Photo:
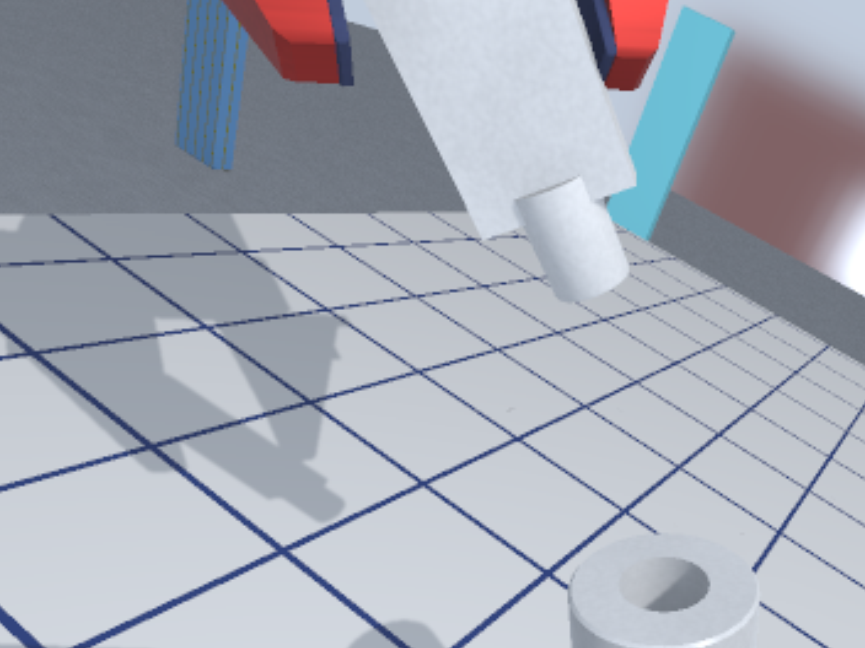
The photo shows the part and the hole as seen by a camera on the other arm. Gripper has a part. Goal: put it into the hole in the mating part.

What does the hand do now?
Swing the part's tail end 19.5° right and 8.8° away from the camera, pivoting on its leading end. Shift the part 0.8 cm right and 2.1 cm towards the camera. Then slide it straight in.
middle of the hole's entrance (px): (664, 582)
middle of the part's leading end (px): (593, 283)
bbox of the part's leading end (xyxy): [558, 265, 628, 302]
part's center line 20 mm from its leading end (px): (523, 117)
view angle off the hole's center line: 53.7°
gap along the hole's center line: 3.0 cm
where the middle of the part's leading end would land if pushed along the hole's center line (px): (601, 494)
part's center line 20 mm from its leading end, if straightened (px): (585, 105)
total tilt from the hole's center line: 21.3°
